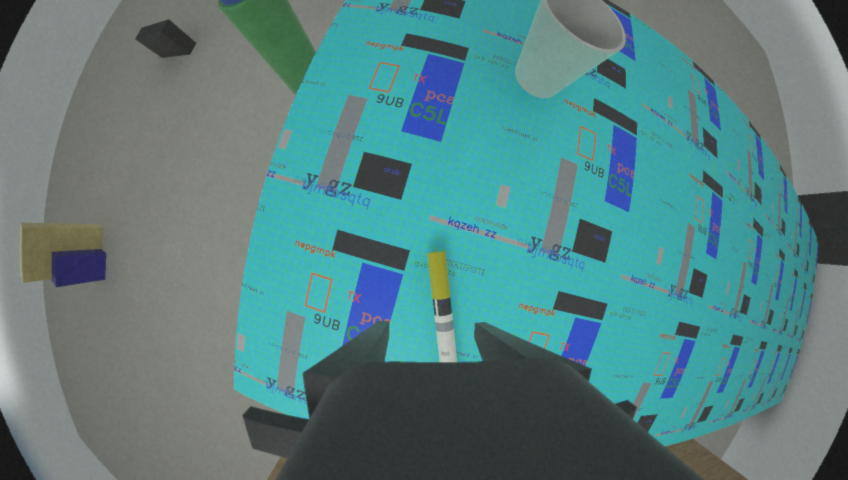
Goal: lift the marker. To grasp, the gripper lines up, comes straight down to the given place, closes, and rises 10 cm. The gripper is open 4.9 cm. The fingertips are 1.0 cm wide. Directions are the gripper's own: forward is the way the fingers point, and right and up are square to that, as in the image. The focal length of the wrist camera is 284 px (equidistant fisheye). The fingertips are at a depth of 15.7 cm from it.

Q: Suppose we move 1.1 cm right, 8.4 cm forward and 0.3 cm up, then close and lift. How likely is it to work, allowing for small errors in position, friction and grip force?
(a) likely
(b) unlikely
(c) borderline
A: c

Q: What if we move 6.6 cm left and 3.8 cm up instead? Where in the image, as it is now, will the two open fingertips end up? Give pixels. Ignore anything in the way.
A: (281, 258) and (359, 262)

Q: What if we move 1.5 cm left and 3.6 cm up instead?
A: (363, 265) and (451, 268)

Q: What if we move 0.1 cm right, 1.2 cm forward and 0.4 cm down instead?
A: (392, 328) and (471, 329)

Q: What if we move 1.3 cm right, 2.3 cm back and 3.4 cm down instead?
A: (410, 400) and (500, 397)

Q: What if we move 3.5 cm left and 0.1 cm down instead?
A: (331, 325) and (414, 330)

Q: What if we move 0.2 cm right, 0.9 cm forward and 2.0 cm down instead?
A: (393, 353) and (471, 354)

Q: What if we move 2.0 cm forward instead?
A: (392, 318) and (468, 319)
